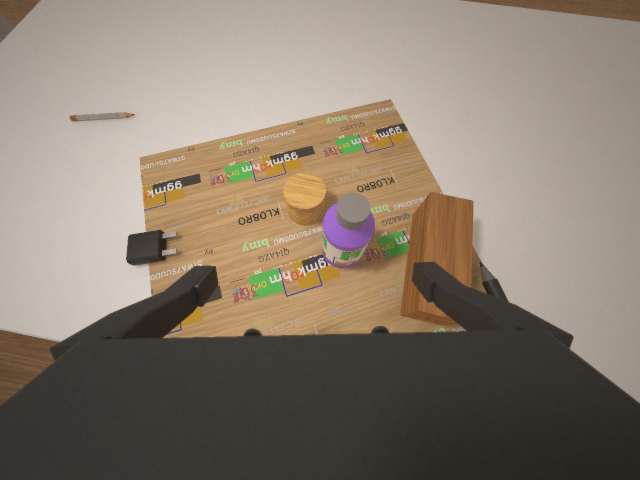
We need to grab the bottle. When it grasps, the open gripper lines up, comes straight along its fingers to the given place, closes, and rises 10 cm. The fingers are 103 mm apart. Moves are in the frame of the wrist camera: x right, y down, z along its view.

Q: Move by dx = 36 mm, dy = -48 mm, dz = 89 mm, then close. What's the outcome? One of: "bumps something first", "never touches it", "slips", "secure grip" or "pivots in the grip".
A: secure grip

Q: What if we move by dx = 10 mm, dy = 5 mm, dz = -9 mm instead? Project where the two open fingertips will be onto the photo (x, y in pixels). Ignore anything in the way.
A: (229, 288) and (438, 284)

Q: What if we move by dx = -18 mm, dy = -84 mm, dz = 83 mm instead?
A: (235, 163) and (356, 162)
